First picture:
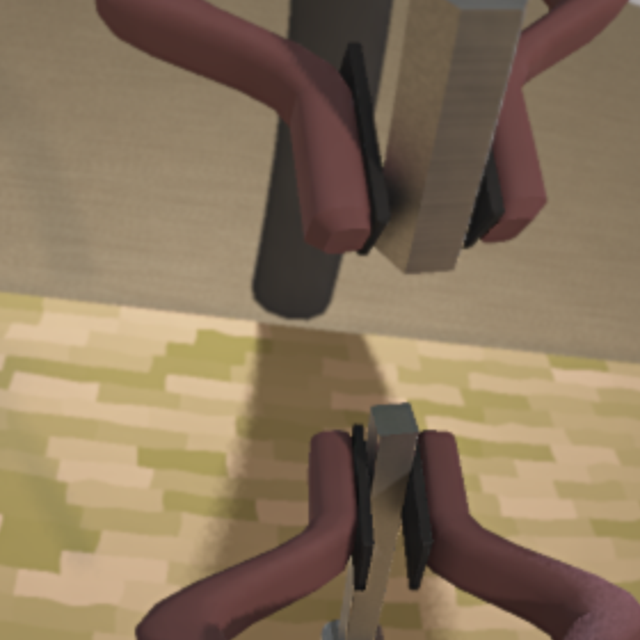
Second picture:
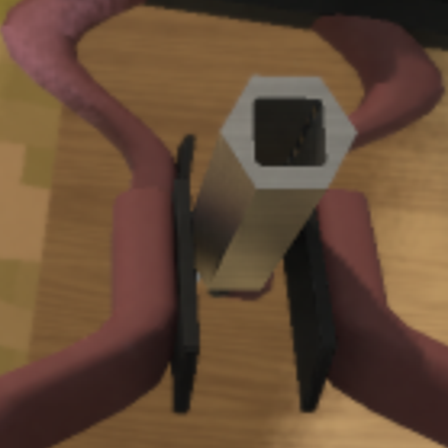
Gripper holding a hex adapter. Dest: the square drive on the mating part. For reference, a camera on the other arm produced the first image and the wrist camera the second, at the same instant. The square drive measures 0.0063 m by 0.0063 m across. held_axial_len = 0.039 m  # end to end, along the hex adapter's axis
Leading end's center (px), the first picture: (418, 241)
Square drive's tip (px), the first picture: (394, 418)
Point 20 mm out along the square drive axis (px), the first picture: (410, 315)
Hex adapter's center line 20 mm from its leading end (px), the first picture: (445, 121)
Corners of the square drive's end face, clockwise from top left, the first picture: (370, 405), (410, 402), (420, 431), (378, 435)
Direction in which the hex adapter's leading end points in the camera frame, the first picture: [0.01, 0.63, 0.78]
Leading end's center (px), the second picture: (233, 245)
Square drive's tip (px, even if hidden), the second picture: (208, 242)
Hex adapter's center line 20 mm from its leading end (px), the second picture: (258, 194)
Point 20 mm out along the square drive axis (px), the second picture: (225, 235)
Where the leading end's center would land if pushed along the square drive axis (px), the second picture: (205, 254)
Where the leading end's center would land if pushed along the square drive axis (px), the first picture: (394, 410)
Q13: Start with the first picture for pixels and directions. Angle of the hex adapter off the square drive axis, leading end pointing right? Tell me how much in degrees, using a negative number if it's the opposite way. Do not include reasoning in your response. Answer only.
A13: -4.3
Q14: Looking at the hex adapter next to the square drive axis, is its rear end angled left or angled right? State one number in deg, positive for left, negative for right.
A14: -4.3
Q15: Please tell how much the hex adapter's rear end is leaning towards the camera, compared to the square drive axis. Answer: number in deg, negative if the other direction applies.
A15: 12.7
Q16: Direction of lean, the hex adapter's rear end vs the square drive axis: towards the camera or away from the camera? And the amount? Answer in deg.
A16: 12.7° towards
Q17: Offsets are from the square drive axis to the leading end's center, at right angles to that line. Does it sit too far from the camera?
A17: Yes.
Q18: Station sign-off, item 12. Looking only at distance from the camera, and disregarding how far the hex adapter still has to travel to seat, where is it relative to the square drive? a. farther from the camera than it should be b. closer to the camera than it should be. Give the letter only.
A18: a
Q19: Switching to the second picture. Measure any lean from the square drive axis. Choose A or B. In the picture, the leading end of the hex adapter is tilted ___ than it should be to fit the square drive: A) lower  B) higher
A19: A
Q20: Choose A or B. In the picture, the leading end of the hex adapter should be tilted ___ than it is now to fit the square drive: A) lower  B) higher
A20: B
